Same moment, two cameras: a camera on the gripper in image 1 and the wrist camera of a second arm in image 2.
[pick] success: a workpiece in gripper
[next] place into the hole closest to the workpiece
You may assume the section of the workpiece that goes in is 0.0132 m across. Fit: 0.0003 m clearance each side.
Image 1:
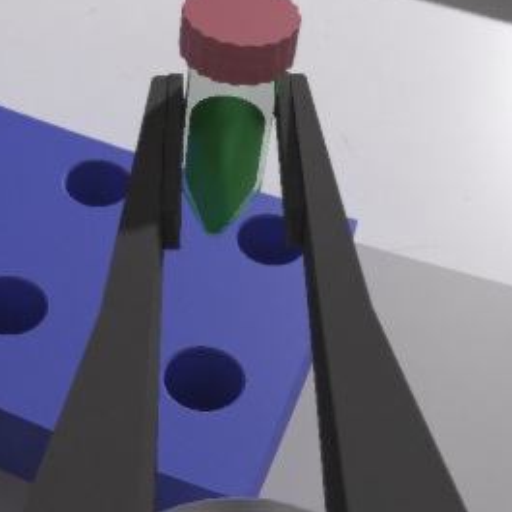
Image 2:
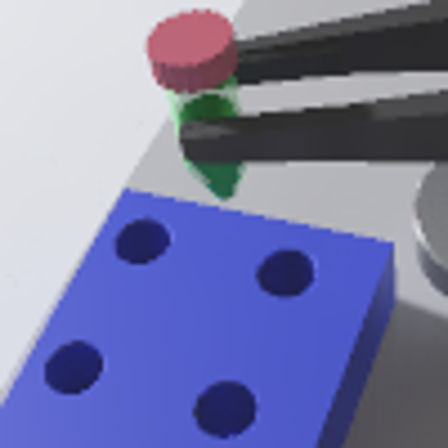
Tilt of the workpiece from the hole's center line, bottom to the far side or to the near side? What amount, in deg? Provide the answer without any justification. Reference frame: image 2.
0.5° to the near side
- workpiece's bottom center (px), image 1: (212, 231)
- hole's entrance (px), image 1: (203, 378)
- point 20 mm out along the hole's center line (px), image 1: (212, 307)
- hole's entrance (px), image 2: (287, 272)
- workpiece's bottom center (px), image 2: (227, 196)
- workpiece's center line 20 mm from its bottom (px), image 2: (210, 128)
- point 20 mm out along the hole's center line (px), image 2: (275, 216)
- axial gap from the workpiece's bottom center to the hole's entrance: 28 mm
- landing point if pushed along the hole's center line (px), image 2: (247, 277)
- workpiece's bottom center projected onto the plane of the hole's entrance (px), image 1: (200, 337)
